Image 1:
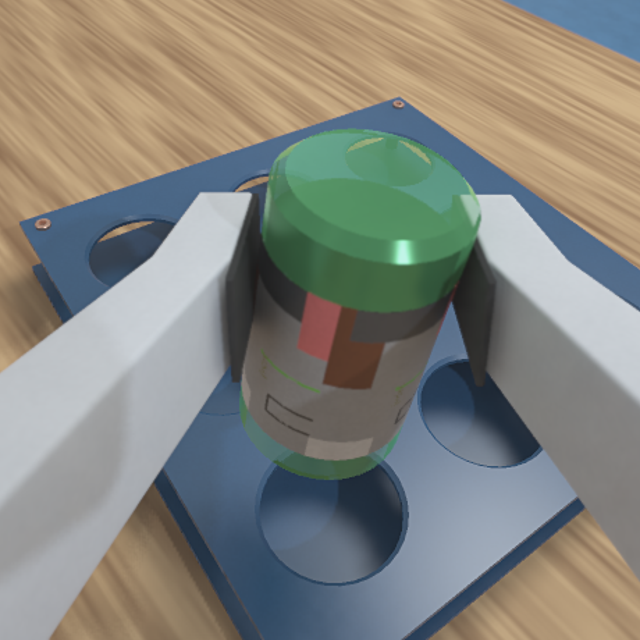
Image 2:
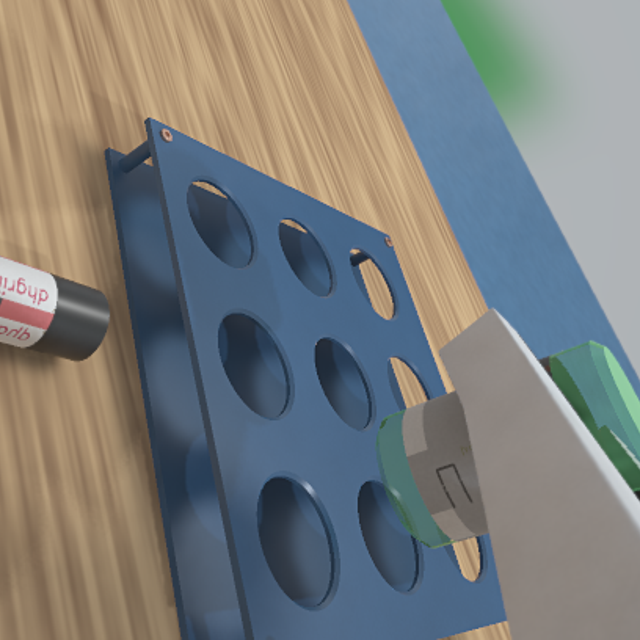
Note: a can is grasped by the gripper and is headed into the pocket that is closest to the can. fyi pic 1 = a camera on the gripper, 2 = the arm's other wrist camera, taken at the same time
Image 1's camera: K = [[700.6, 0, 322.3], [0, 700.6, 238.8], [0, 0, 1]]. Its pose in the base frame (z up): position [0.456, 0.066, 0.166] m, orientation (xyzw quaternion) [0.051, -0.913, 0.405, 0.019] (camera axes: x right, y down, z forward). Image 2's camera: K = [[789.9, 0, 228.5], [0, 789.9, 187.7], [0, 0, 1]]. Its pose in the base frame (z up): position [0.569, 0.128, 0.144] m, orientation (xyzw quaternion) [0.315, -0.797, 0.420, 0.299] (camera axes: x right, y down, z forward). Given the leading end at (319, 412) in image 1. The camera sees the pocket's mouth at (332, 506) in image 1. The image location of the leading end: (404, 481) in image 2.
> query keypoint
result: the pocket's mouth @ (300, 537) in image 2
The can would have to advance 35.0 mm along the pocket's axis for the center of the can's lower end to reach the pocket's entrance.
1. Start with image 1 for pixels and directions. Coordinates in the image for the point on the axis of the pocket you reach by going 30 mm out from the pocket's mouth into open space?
(345, 429)
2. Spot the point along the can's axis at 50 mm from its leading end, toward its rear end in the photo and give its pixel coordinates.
(375, 194)
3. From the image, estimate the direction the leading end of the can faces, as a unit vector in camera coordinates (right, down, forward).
[-0.16, 0.76, 0.63]
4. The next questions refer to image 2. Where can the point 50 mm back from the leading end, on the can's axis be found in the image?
(622, 410)
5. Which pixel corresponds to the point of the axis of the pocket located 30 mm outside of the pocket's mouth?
(399, 502)
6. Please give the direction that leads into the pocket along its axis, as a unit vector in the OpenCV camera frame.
[-0.74, 0.48, 0.47]
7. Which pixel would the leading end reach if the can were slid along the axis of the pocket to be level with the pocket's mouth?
(287, 524)
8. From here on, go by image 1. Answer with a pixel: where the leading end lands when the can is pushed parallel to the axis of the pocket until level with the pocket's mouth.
(307, 504)
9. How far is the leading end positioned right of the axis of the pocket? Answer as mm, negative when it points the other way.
-5
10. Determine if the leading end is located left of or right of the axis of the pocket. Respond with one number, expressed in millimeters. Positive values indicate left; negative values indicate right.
5
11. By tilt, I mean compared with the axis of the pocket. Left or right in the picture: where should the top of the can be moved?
Left
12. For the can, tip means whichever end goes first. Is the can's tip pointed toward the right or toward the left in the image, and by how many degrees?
Toward the left, 4°
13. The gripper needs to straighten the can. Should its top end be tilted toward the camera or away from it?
toward
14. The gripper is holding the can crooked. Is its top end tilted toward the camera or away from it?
away
